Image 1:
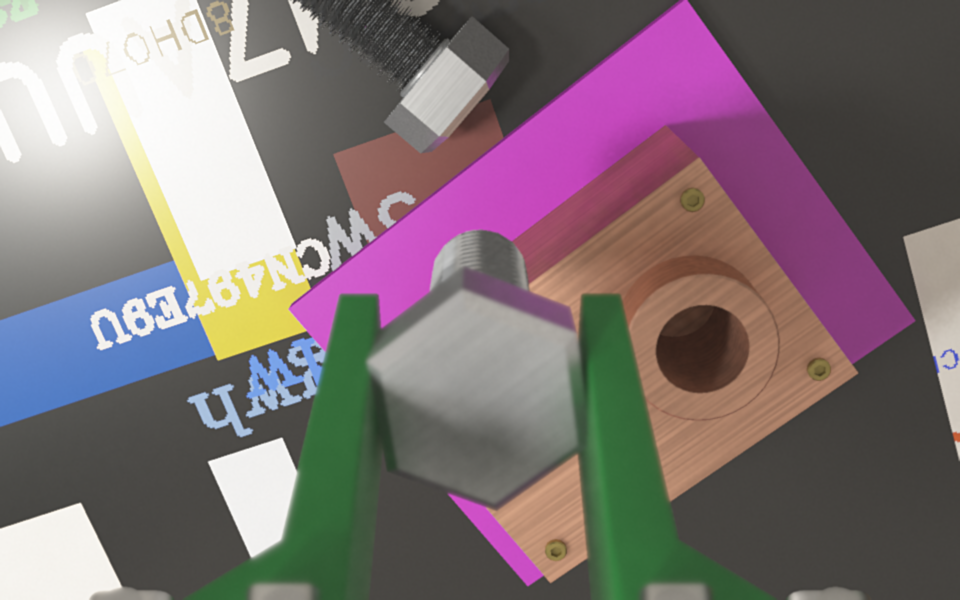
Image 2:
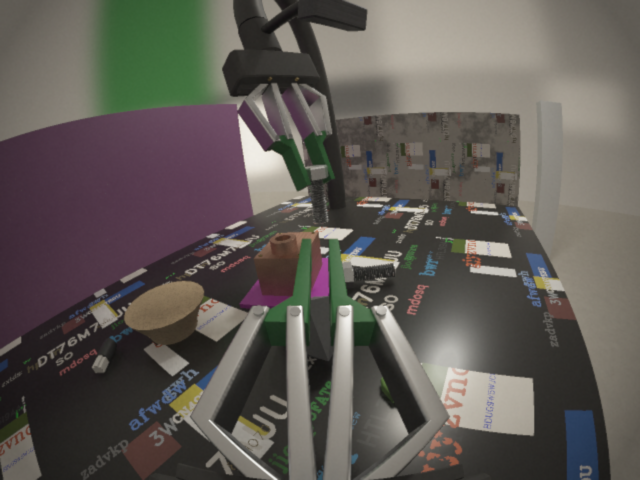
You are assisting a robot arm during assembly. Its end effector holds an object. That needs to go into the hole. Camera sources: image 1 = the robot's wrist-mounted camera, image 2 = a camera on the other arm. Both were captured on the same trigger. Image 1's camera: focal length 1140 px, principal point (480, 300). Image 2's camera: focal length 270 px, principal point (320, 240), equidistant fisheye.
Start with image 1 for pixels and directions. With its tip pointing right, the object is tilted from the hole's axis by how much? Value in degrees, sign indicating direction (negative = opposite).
-1

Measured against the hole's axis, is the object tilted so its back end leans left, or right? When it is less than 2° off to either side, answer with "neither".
neither

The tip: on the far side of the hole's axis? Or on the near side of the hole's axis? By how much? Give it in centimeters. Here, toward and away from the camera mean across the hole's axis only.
2.7 cm to the near side

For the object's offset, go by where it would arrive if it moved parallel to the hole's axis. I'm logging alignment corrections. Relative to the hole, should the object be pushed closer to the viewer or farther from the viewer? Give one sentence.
It should be pushed farther from the viewer.

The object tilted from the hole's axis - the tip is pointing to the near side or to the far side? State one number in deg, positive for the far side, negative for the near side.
-1

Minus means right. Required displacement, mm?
-33 mm
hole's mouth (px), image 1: (702, 349)
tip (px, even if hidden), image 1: (480, 273)
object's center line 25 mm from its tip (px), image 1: (480, 320)
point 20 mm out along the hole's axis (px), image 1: (723, 389)
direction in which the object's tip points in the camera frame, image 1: [0.00, -0.30, 0.96]
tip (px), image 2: (321, 221)
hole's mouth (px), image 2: (282, 237)
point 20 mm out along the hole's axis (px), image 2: (279, 219)
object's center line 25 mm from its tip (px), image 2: (317, 198)
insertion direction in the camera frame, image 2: [0.11, 0.93, 0.36]
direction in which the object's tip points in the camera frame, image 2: [0.13, 0.93, 0.35]
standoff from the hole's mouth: 0.8 cm
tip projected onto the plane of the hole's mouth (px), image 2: (321, 229)
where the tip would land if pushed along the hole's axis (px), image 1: (480, 261)

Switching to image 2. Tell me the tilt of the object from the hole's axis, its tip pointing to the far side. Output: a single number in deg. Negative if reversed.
0
